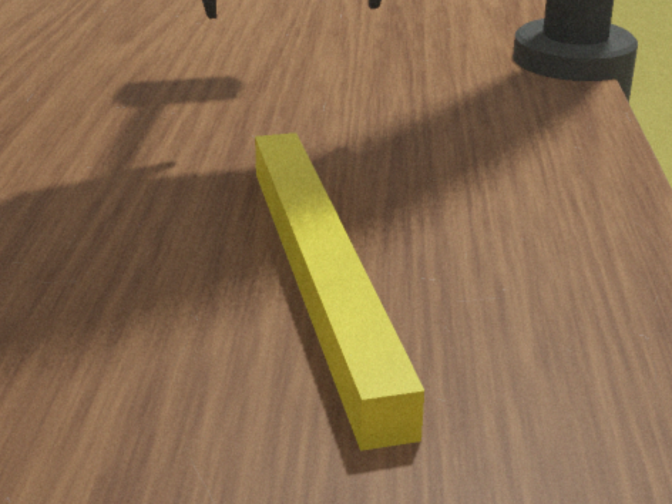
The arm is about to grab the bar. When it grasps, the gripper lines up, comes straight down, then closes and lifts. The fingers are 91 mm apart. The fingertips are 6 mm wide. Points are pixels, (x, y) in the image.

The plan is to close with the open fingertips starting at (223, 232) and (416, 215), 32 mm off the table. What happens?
The fingers miss it, and close on air.
